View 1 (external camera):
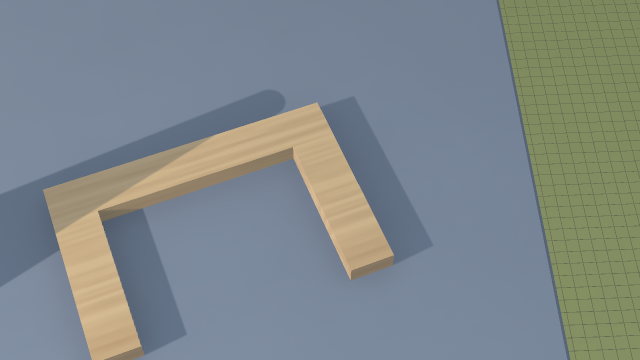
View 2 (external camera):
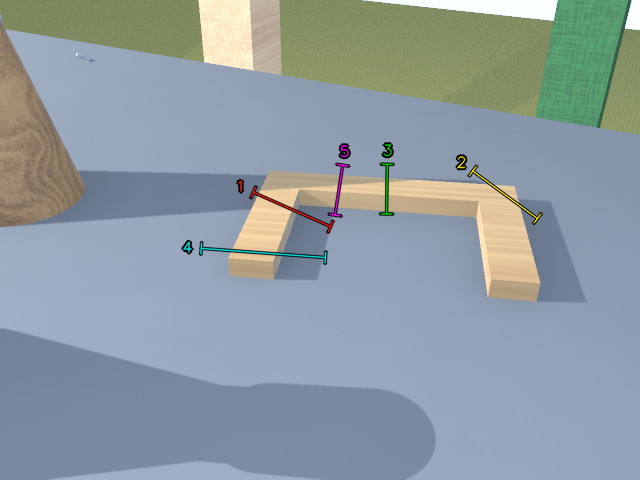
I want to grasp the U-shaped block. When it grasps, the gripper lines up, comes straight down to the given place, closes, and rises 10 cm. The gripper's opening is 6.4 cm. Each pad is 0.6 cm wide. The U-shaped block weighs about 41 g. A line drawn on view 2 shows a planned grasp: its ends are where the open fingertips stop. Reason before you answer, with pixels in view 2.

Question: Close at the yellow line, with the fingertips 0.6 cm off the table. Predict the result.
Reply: Open fingertips: [472, 171] and [537, 218]
Way in: clear.
The fingers overlap it by 0.4 cm from their tips.
They meet a corner or a slope.
That's too steep for friction to hold.
Answer: It slips out as the fingers close.
